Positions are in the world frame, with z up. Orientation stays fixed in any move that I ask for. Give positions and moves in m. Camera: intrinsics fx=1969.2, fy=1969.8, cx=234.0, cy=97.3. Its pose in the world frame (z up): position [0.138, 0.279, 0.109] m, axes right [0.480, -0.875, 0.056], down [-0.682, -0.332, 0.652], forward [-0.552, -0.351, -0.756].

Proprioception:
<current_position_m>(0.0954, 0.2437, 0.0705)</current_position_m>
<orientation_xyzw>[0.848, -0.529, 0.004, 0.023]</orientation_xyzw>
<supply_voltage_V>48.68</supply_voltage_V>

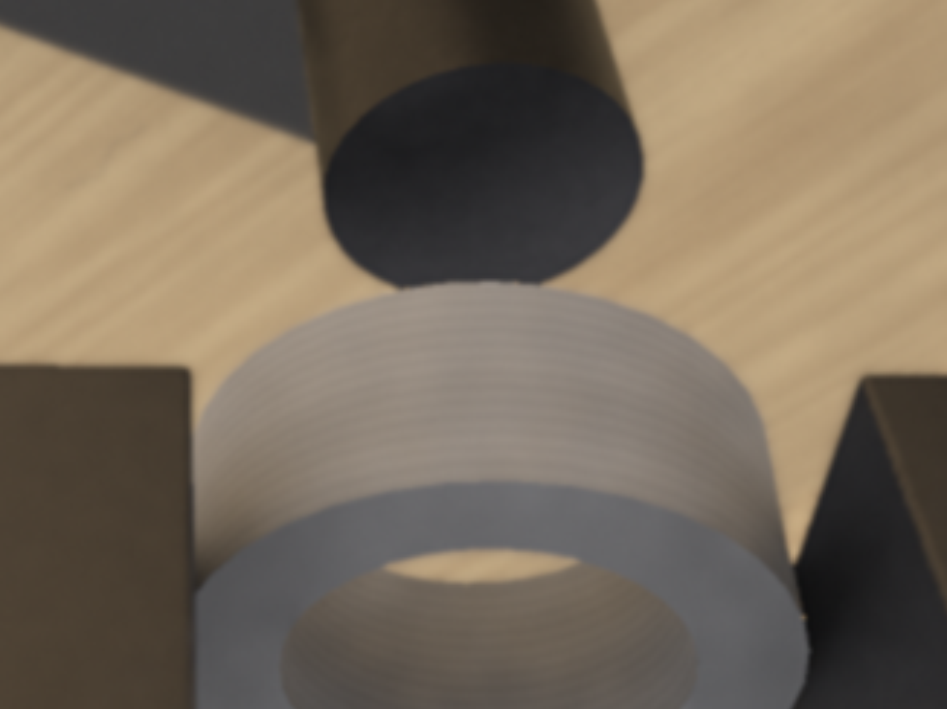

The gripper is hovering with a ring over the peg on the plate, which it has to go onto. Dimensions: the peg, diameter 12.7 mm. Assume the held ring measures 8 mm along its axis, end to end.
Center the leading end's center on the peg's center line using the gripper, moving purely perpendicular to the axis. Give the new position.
(0.0992, 0.2438, 0.0705)
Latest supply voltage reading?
48.68 V
